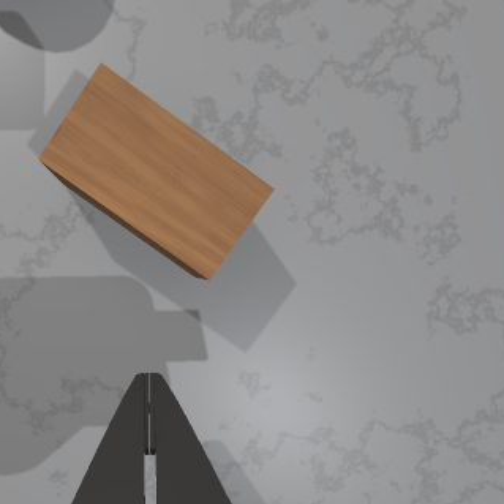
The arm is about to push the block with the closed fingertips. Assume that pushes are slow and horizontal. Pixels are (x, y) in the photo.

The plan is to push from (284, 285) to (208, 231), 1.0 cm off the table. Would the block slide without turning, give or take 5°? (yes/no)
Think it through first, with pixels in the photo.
In the photo, it goes mostly left.
The center of mass is at (155, 186). Projected to the push's height, it's at (154, 192).
The push's line passes through the center of mass.
Pushing left, through the center of mass, slides it with almost no turn.
Answer: yes
